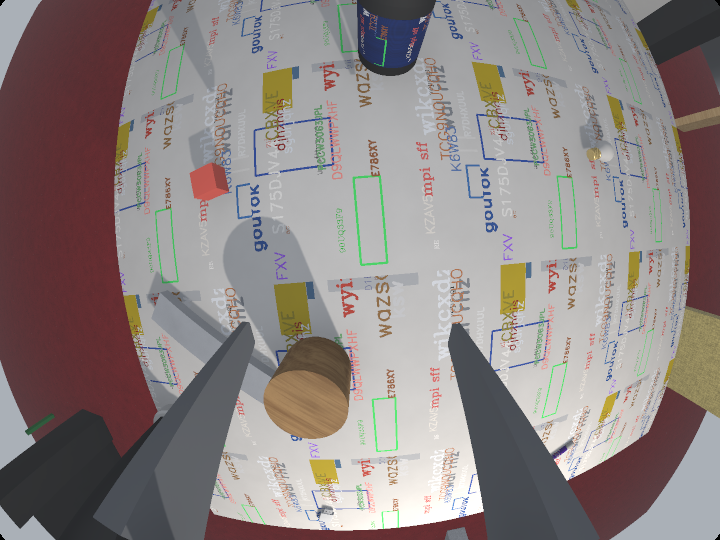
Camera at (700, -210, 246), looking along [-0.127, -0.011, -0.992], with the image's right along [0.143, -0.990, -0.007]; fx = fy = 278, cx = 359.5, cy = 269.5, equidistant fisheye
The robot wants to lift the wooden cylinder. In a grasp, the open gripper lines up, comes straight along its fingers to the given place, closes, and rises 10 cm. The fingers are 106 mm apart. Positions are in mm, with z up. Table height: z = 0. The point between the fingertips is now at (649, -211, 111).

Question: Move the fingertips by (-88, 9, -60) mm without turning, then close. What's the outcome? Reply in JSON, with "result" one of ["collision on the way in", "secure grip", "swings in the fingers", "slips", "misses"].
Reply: {"result": "secure grip"}

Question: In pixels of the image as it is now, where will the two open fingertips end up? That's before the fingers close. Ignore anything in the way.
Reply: (267, 399) and (392, 404)

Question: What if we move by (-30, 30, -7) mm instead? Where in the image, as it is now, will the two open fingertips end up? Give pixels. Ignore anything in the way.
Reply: (212, 362) and (385, 371)

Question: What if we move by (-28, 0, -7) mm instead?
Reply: (255, 370) and (435, 373)
